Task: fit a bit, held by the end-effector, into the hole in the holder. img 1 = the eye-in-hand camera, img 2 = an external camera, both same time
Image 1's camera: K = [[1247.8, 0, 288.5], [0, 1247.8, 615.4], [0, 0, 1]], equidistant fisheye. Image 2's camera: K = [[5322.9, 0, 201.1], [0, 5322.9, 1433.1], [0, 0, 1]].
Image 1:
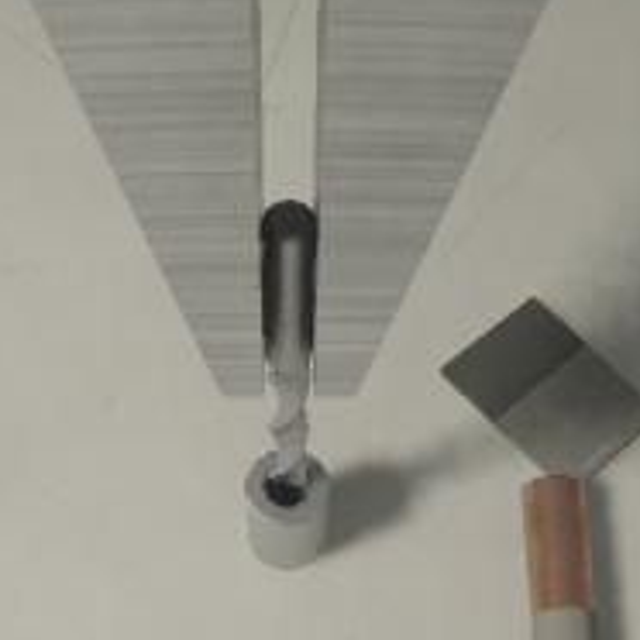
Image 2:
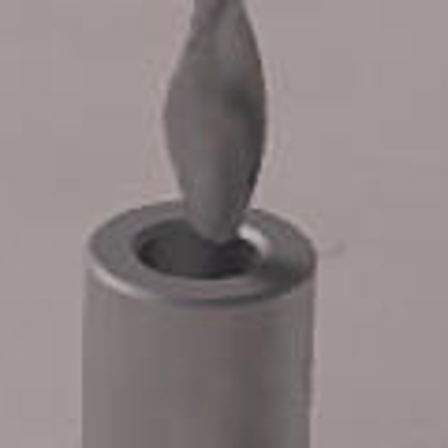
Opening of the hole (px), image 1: (287, 485)
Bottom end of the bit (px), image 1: (287, 476)
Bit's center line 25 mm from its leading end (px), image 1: (288, 396)
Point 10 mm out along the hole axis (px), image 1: (287, 455)
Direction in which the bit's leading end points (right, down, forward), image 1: [0.00, 0.32, 0.95]
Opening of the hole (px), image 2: (200, 248)
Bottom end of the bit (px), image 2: (212, 219)
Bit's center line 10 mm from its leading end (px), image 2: (217, 50)
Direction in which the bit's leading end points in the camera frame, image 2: [-0.03, 0.78, 0.62]
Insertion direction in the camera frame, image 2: [-0.03, 0.78, 0.62]
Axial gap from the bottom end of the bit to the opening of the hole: 1.6 mm
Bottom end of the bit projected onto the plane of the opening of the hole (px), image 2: (211, 245)
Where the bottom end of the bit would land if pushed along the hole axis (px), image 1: (287, 481)
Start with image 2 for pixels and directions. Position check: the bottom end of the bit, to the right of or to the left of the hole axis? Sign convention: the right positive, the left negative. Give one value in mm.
0.6
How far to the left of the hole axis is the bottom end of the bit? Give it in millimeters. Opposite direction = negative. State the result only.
-0.6
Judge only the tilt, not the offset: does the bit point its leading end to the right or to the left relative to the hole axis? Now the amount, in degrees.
0.1° right
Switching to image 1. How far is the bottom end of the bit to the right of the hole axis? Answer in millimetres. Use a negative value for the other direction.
0.0
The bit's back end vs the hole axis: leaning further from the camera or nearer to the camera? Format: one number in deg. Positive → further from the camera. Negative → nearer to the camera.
-0.1
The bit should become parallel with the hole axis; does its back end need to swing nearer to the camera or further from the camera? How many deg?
0.1° further
